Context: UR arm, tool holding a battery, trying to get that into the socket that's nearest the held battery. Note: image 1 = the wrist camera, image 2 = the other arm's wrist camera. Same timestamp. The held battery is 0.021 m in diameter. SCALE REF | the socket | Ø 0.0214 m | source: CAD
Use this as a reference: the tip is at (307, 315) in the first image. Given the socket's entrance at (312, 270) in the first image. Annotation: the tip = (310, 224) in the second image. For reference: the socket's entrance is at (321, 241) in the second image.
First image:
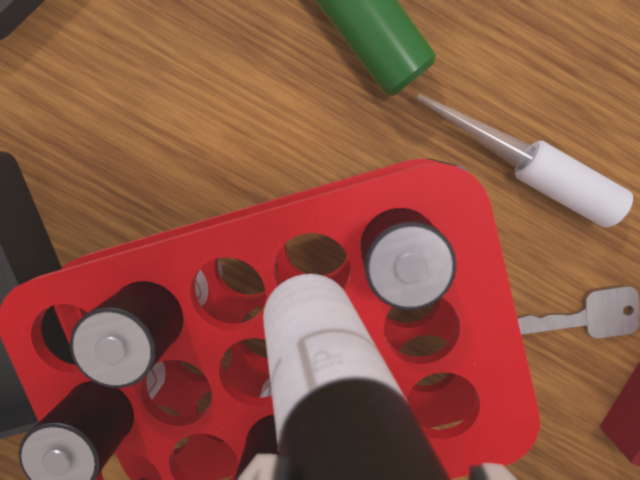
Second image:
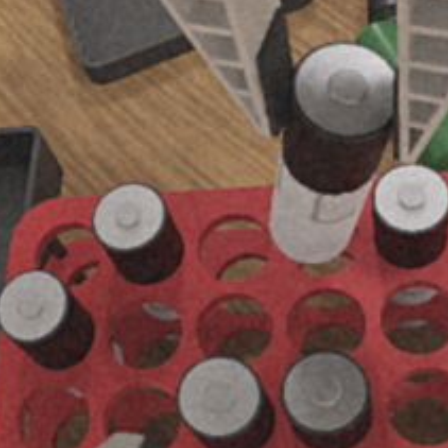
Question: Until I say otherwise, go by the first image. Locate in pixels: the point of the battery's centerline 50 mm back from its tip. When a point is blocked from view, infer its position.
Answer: (355, 462)
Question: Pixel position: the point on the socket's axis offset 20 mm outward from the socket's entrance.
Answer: (307, 293)
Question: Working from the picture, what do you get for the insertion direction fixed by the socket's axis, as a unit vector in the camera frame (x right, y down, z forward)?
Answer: [0.03, -0.20, 0.98]
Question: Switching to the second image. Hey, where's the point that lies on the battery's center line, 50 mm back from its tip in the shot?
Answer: (334, 137)
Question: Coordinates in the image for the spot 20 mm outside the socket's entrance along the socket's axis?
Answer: (316, 207)
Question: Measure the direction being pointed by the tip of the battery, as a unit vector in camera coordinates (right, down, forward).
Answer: [-0.15, 0.49, 0.86]
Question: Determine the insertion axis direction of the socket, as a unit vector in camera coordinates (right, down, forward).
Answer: [0.03, 0.59, 0.81]
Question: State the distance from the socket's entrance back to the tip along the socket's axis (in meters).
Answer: 0.020 m
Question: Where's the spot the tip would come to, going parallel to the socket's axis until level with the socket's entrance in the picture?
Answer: (317, 257)
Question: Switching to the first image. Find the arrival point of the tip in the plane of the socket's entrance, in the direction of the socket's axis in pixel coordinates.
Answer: (312, 289)
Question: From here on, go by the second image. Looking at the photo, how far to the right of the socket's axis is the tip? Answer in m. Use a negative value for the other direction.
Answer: -0.002
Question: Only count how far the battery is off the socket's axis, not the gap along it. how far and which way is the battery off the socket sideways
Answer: 2 mm left
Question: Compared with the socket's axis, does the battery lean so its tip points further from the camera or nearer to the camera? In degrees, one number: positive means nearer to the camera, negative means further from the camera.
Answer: -8.0
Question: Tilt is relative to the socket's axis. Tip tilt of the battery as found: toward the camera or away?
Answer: As found, the tip is tilted 8.0° away from the camera.
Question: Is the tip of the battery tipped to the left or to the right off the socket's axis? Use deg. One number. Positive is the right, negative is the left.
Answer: -9.1
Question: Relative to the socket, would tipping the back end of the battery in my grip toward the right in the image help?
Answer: No
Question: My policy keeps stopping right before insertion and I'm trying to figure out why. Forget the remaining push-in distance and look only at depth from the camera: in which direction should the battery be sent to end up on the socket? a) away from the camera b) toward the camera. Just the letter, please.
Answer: a
